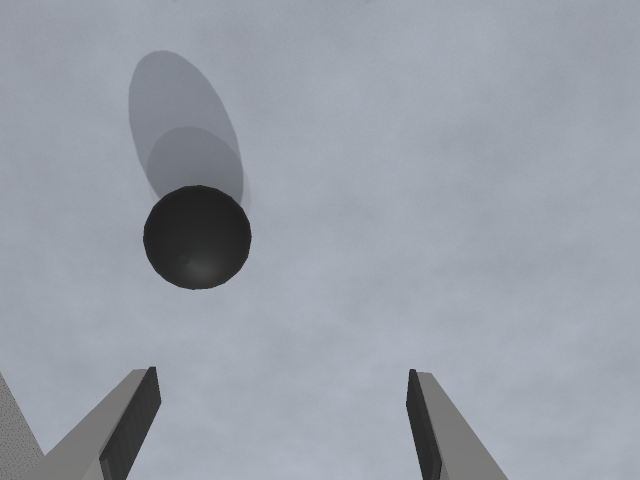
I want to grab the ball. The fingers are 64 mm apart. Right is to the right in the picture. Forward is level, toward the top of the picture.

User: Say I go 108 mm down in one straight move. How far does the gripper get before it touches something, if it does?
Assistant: About 85 mm
